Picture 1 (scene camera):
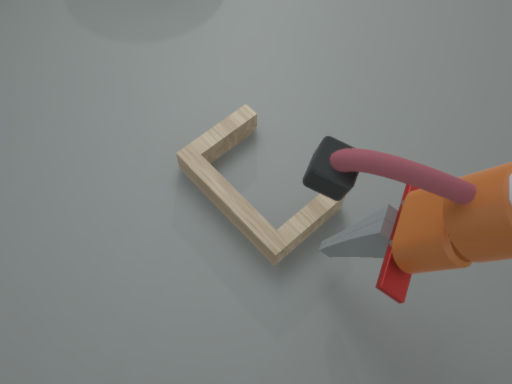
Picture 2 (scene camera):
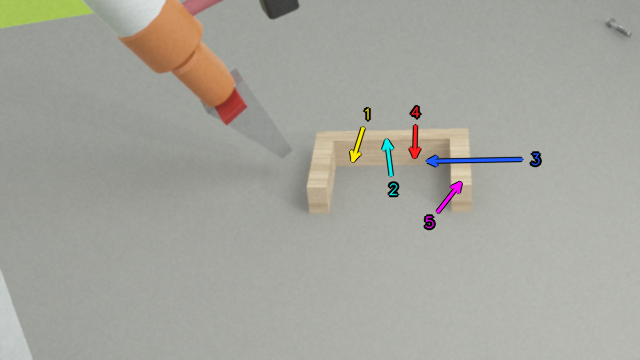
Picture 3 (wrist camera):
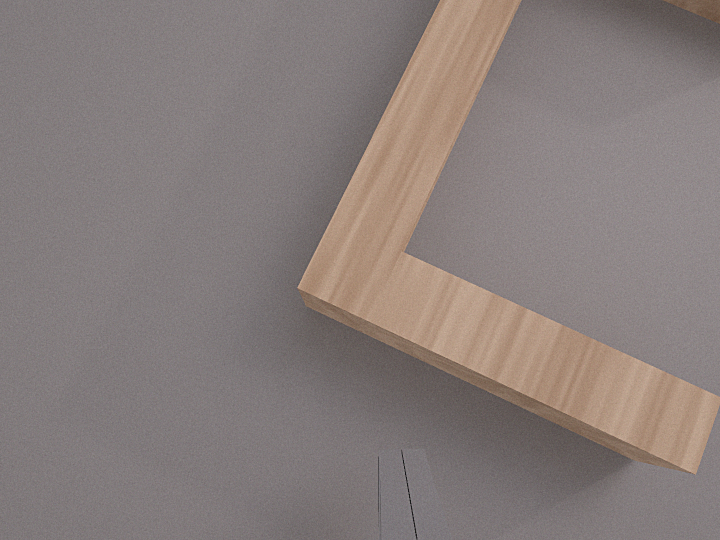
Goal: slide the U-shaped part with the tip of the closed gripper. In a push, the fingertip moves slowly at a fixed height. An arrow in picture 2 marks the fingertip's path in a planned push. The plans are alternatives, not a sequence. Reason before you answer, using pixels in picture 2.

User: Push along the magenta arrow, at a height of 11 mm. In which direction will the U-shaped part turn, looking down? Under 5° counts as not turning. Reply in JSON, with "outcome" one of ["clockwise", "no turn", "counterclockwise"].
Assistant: Center of mass: [391, 161]
Path: [438, 211] to [460, 183]
Looking along the push, its line passes 70 mm right of the center of mass.
Pushing on the right turns it counterclockwise.
Answer: {"outcome": "counterclockwise"}

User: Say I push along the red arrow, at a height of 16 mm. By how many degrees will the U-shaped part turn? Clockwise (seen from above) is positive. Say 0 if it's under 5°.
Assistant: Center of mass: [391, 161]
Path: [415, 126] to [414, 156]
Looking along the push, its line passes 22 mm left of the center of mass.
Pushing on the left turns it clockwise.
Answer: 10
